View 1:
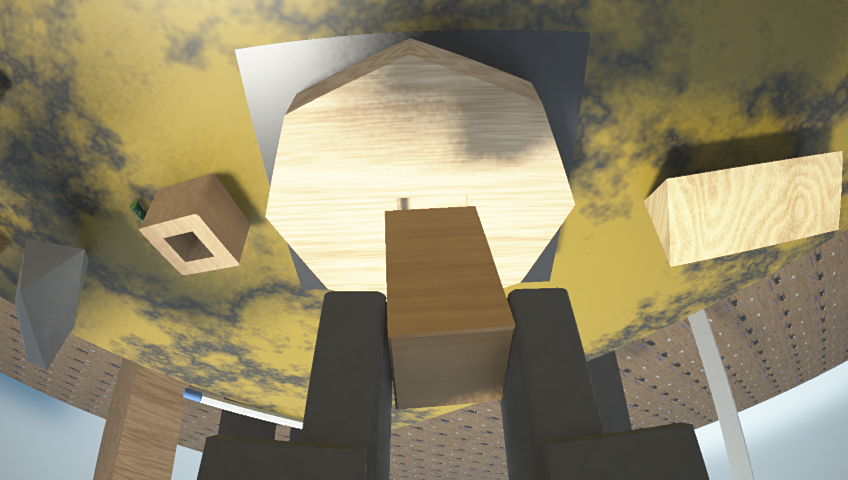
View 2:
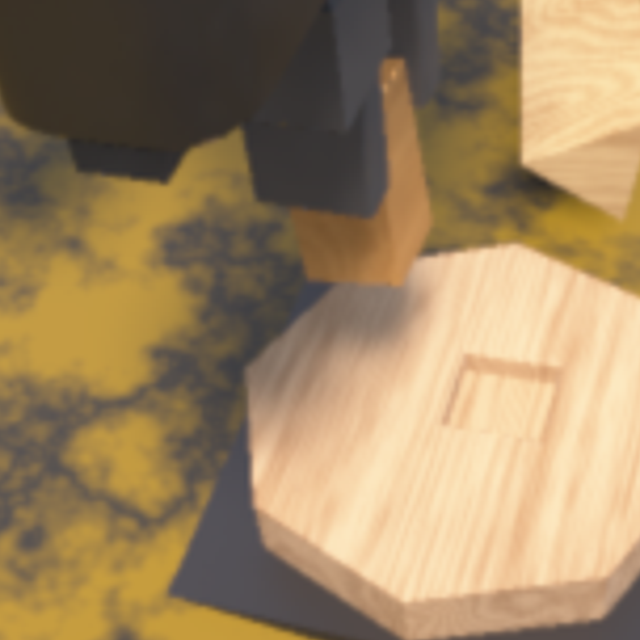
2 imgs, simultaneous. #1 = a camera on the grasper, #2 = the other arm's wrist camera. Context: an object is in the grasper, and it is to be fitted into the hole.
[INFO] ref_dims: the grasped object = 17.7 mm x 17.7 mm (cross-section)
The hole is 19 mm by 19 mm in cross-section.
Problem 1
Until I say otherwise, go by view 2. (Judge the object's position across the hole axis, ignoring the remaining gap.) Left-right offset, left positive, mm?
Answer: 22.3 mm
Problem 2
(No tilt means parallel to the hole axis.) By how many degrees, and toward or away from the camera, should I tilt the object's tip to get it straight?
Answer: 7 degrees, away from the camera.
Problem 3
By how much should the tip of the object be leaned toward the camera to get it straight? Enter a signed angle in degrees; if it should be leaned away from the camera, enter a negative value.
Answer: -7°
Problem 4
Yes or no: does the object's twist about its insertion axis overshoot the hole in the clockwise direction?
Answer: Yes
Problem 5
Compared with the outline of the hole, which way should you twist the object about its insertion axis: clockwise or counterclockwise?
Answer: Twist it counterclockwise.
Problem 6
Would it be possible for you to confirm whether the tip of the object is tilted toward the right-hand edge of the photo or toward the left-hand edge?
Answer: It is tilted toward the right-hand edge.
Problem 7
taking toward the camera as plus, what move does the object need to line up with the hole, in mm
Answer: +5.7 mm
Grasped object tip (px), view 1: [430, 244]
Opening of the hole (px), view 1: [434, 224]
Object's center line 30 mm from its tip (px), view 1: [448, 355]
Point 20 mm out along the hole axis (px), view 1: [436, 274]
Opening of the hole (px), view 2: [501, 392]
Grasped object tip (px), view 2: [371, 253]
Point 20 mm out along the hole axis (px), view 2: [500, 320]
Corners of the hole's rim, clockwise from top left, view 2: [464, 349], [560, 364], [540, 438], [440, 421]
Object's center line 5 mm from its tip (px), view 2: [366, 230]
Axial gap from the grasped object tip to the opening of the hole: 33.7 mm
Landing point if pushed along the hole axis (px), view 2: [384, 377]
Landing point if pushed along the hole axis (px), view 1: [428, 157]
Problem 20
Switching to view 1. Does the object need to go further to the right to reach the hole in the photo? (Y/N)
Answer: Y
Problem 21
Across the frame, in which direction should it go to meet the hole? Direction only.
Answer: right
